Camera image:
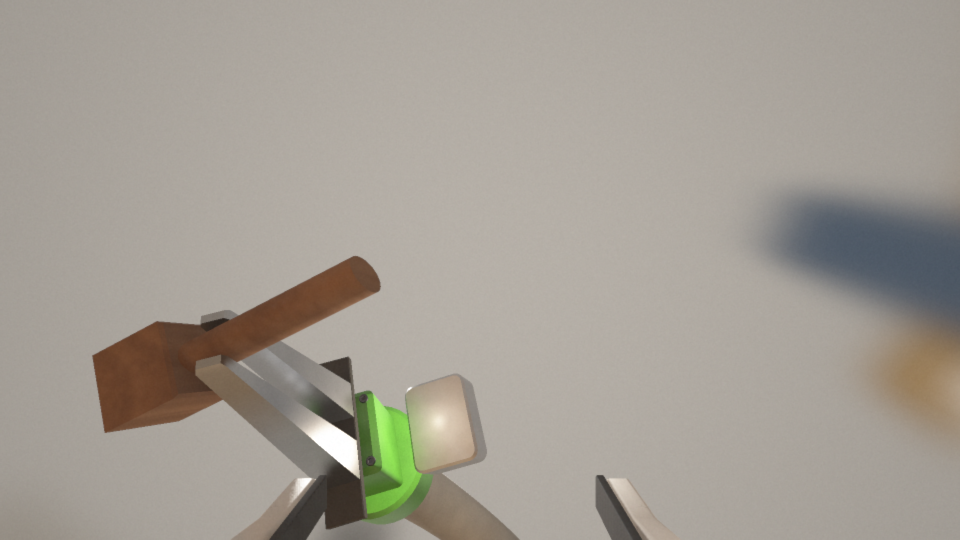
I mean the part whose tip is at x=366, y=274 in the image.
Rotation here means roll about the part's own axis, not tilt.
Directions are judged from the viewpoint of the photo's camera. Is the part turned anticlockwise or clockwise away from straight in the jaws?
anticlockwise
